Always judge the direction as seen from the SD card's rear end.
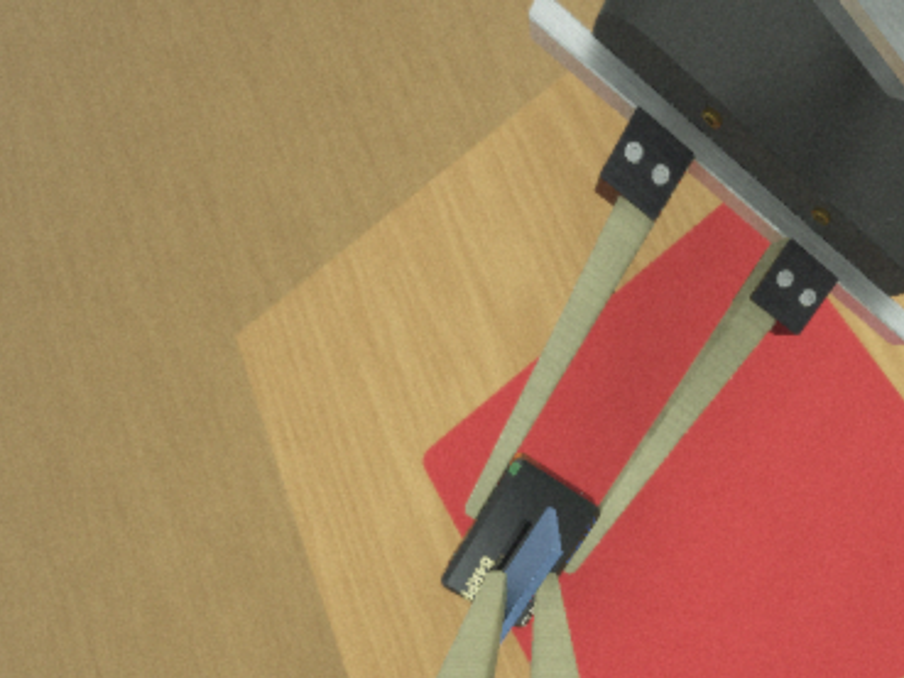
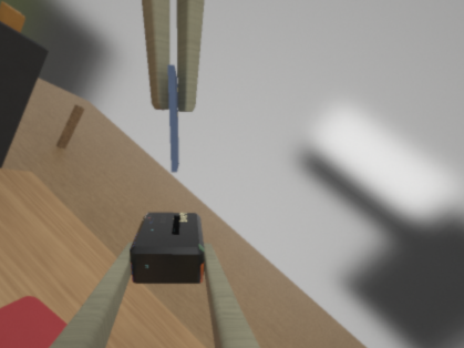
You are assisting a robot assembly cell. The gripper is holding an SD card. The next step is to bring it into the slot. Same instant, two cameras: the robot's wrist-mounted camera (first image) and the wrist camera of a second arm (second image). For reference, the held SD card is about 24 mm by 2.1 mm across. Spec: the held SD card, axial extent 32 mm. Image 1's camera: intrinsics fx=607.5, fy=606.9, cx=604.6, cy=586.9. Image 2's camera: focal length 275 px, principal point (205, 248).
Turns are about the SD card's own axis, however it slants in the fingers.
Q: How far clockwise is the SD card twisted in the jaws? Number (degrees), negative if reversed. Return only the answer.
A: 32
